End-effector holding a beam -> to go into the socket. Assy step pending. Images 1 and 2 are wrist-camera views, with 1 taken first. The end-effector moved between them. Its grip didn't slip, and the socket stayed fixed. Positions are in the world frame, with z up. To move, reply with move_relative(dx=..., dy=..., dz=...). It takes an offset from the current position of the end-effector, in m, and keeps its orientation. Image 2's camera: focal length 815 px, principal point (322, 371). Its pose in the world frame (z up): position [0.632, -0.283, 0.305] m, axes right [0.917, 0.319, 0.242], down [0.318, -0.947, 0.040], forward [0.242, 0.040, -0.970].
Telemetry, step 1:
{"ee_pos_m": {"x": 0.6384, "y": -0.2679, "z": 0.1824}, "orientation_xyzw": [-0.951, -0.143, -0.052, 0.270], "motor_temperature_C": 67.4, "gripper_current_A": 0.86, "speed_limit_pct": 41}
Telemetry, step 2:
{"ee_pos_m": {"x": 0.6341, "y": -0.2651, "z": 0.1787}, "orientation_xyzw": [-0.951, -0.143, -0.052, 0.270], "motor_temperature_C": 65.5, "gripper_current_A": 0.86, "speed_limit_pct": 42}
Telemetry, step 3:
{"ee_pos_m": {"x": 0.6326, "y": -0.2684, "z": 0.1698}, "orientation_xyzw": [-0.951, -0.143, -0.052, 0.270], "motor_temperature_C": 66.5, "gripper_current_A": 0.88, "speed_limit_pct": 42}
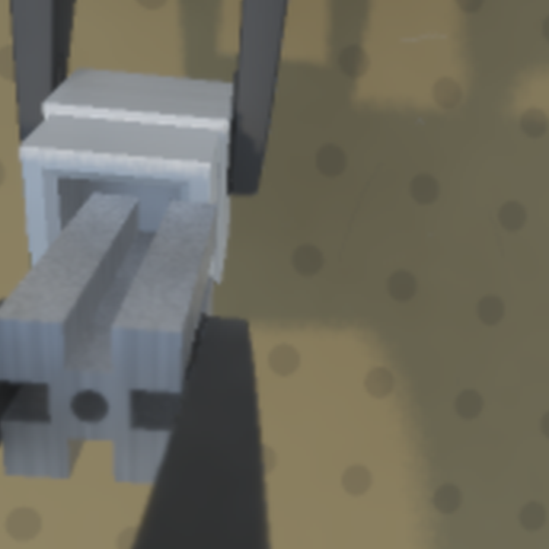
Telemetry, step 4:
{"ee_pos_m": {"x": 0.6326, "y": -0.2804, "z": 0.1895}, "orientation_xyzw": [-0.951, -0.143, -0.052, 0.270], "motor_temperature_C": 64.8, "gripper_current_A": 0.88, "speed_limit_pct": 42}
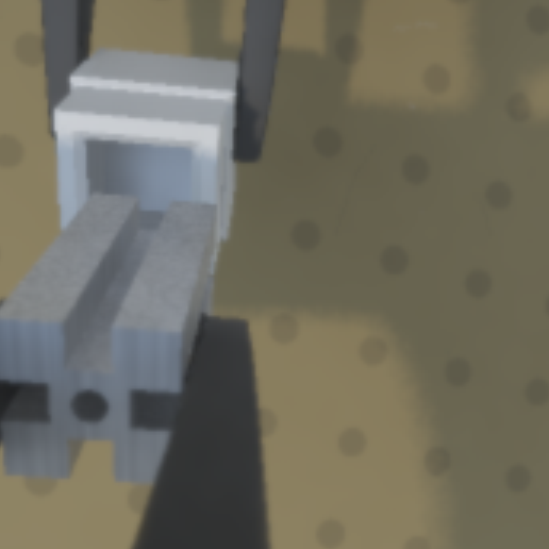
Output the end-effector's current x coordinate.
0.6326
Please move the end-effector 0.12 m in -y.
move_relative(dx=0.0000, dy=-0.1200, dz=0.0000)
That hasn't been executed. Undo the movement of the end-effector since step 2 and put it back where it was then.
move_relative(dx=0.0015, dy=0.0153, dz=-0.0108)
